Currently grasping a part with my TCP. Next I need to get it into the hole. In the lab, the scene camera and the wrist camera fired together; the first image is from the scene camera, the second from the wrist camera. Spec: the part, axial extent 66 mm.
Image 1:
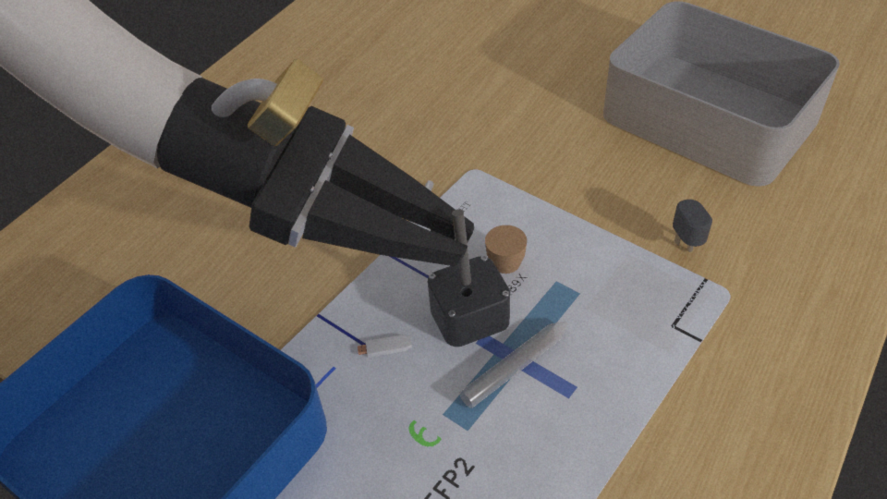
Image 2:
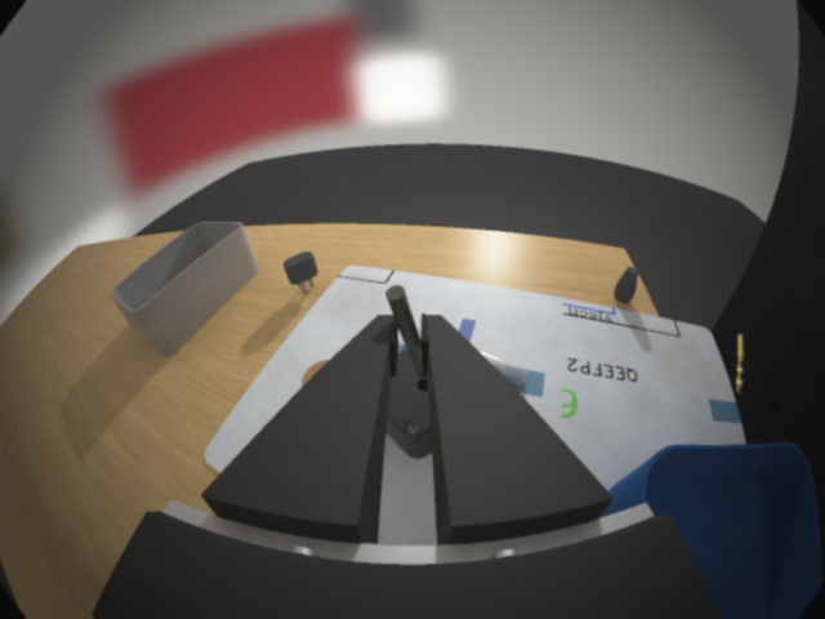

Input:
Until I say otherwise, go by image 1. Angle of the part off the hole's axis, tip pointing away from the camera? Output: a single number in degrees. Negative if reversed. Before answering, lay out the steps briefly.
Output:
Tip at (465, 281)
50 mm back along its center line: (459, 230)
If it were straight, that would be at (463, 237)
The difference has a component of 8.1 px farther from the camera
At about 1.02 px/mm, that's 8.1 / 1.02 = 7.9 mm
Its rear end leans asin(7.9 / 50) = 9° that way, so its tip points closer to the camera
Answer: -9
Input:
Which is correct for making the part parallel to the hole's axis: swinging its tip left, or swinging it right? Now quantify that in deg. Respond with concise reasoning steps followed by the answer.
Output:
Tip at (465, 281)
50 mm back along its center line: (459, 230)
If it were straight, that would be at (463, 237)
The difference has a component of 3.7 px left
At about 1.38 px/mm, that's 3.7 / 1.38 = 2.7 mm
Its rear end leans asin(2.7 / 50) = 3° that way, so its tip points right
Answer: 3 degrees left
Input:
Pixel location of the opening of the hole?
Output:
(466, 291)
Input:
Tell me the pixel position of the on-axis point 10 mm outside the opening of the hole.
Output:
(466, 283)
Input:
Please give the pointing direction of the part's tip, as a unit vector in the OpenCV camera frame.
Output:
[0.10, 0.77, 0.63]
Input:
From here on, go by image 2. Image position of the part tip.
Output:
(423, 372)
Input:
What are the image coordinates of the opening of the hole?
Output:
(424, 384)
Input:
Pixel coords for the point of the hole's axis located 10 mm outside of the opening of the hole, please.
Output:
(423, 375)
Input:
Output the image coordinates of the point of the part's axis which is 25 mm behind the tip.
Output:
(414, 348)
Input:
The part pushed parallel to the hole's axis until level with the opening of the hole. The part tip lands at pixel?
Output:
(424, 384)
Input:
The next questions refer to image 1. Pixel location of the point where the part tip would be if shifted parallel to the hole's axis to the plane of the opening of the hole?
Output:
(466, 291)
